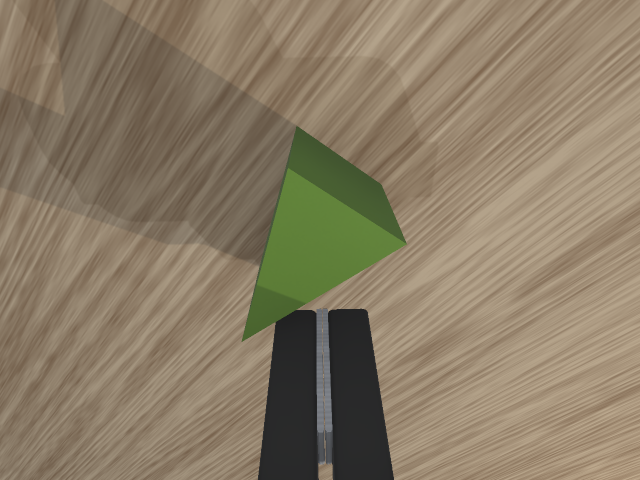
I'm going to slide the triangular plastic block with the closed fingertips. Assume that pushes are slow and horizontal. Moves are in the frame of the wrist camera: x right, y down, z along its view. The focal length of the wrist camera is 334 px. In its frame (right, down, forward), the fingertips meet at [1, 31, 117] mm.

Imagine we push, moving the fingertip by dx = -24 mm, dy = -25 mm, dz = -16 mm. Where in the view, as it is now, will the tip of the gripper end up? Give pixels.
[242, 261]

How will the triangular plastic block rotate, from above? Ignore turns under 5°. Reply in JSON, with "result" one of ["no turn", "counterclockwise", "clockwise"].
{"result": "clockwise"}

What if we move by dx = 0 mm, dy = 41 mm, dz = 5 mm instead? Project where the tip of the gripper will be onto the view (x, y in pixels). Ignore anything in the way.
[322, 435]

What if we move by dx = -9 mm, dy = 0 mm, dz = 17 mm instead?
[299, 317]

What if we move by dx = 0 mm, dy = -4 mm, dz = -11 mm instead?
[322, 324]
